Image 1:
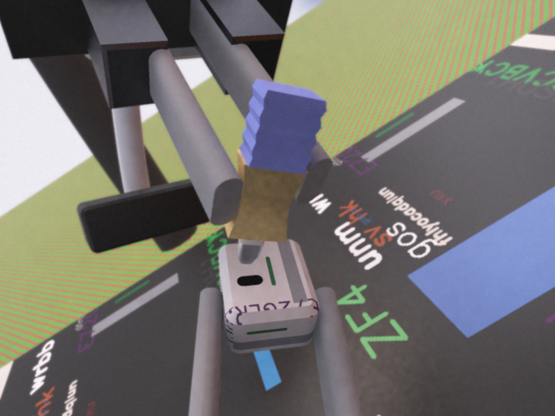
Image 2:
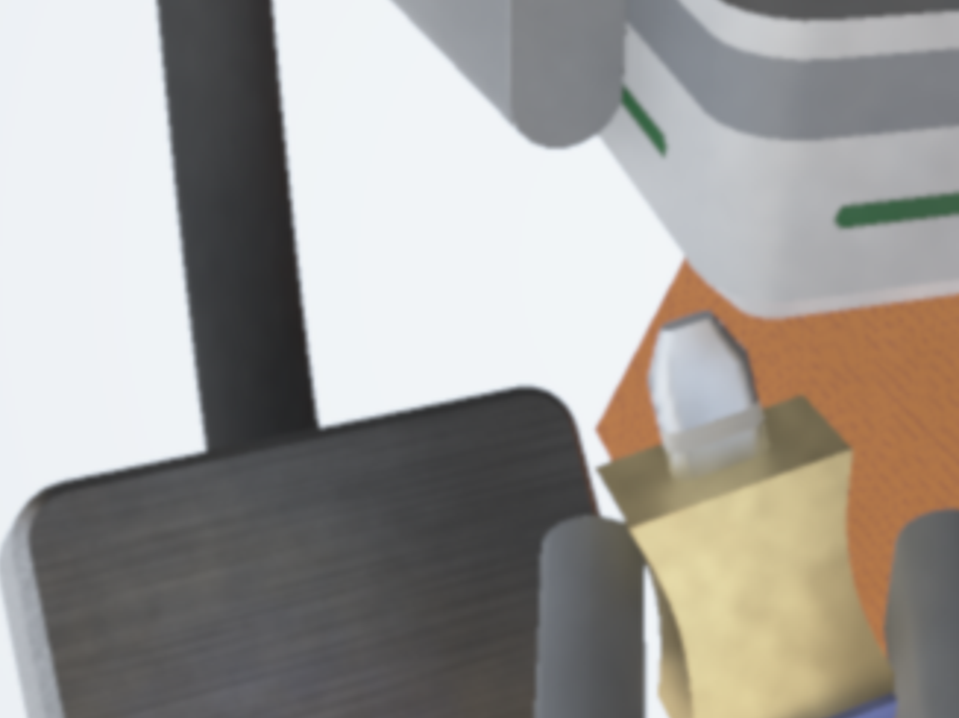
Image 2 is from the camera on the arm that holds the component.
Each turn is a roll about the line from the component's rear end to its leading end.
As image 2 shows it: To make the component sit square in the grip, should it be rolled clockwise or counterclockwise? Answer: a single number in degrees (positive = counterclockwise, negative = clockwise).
-15
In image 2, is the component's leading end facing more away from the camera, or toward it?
Toward
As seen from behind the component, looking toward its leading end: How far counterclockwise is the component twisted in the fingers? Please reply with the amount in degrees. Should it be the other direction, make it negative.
-15
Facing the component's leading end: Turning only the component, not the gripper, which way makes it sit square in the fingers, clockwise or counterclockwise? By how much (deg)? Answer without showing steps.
Clockwise, 15°
